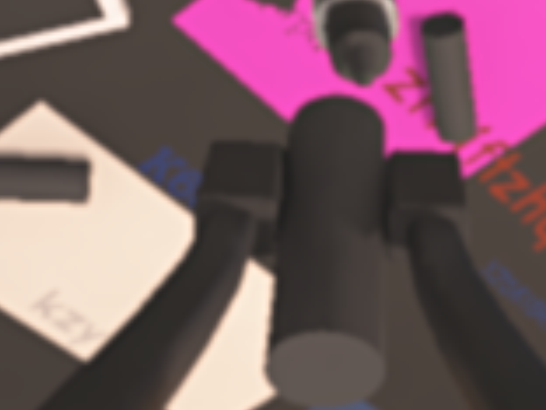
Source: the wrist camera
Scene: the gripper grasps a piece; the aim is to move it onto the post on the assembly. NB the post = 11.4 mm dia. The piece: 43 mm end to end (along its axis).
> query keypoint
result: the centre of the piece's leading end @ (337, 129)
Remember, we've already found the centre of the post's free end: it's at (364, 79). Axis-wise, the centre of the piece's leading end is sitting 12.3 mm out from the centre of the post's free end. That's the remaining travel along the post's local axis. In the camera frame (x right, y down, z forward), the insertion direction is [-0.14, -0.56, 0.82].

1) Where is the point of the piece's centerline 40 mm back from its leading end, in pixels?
(325, 349)

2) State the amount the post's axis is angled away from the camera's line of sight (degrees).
36 degrees

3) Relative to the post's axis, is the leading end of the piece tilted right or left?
Right

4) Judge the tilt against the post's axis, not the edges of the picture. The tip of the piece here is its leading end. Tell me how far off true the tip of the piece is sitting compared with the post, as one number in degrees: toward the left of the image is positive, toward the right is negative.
-6°

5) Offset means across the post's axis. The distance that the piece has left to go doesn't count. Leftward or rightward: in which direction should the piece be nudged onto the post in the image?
Rightward

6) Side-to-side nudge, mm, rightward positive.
5 mm

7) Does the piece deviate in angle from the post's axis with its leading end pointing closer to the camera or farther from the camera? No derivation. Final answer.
Closer

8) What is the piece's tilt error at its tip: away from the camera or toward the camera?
The tip is off by 3° toward the camera.

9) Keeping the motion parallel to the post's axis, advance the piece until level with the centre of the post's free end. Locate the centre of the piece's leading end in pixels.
(332, 80)

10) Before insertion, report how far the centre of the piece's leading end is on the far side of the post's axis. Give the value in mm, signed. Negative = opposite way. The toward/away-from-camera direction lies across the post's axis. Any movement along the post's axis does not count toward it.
-1

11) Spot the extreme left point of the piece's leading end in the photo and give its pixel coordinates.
(289, 132)

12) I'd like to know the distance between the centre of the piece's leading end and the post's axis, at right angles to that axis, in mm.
5 mm
